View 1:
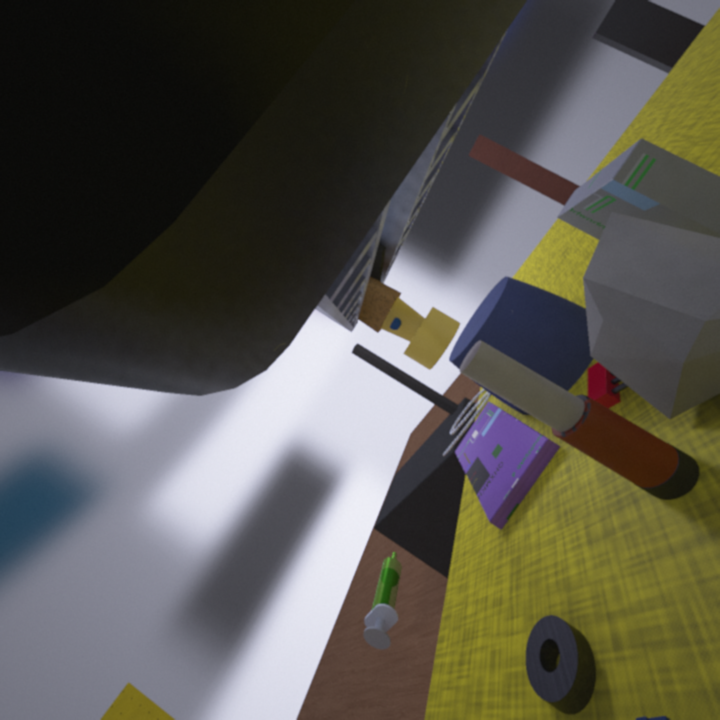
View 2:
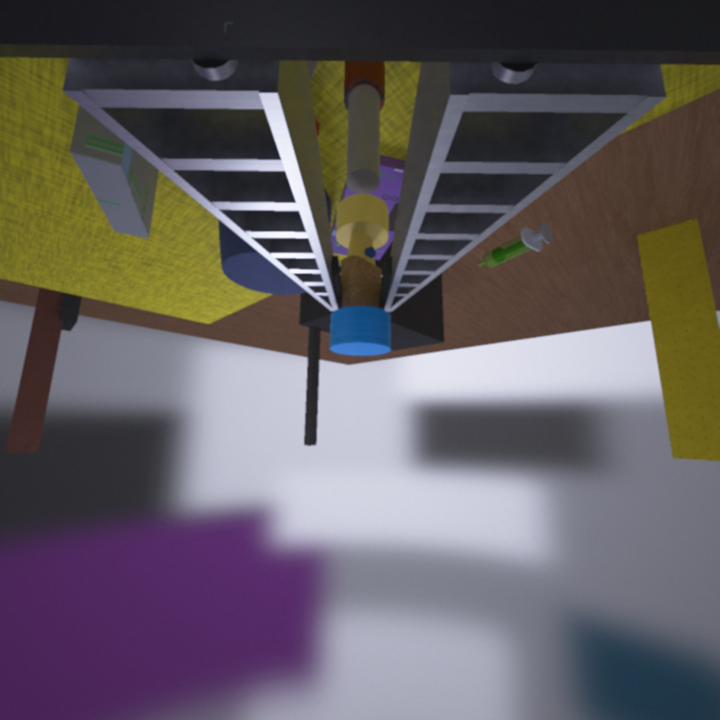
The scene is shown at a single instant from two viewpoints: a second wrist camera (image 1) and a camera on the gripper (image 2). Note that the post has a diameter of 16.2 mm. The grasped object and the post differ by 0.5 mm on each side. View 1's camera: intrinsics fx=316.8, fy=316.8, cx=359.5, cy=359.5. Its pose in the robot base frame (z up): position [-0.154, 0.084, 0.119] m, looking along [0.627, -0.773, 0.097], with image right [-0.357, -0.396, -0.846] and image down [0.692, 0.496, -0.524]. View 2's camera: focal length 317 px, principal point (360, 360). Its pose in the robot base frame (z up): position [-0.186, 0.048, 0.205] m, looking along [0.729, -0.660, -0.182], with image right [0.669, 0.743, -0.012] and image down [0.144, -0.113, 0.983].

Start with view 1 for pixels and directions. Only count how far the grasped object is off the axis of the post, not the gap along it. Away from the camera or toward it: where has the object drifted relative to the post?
Away from it
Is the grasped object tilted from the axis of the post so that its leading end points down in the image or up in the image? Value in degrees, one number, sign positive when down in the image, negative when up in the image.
0
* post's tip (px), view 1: (469, 356)
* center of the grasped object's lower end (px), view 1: (444, 346)
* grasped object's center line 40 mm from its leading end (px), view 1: (370, 302)
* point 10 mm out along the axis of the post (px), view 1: (449, 344)
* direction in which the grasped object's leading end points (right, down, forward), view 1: [0.84, 0.53, -0.10]
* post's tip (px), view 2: (363, 182)
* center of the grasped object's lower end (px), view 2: (362, 211)
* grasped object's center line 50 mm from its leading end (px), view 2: (360, 306)
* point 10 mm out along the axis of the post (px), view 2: (363, 200)
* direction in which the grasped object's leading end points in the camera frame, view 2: [0.02, -0.98, 0.18]
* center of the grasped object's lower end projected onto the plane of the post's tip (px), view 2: (362, 192)
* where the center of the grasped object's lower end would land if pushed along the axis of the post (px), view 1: (465, 358)
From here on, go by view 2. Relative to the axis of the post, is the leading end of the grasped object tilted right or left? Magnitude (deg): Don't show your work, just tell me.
0°
